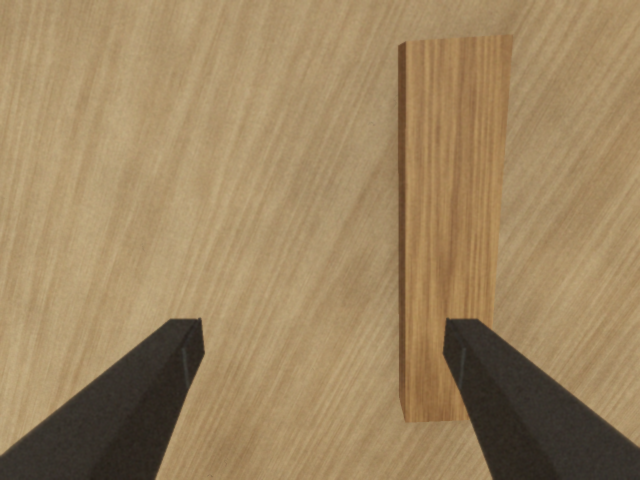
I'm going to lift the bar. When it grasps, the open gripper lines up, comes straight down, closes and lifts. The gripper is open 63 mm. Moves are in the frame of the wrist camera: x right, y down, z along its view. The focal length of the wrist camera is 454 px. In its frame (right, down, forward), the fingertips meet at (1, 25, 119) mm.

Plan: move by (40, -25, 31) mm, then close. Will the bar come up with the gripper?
Yes.

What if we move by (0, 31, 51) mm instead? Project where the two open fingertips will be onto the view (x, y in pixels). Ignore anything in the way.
(238, 389) and (406, 389)

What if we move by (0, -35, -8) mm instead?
(195, 199) and (452, 198)

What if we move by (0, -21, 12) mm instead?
(213, 253) and (433, 253)

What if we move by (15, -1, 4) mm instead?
(261, 329) and (494, 329)
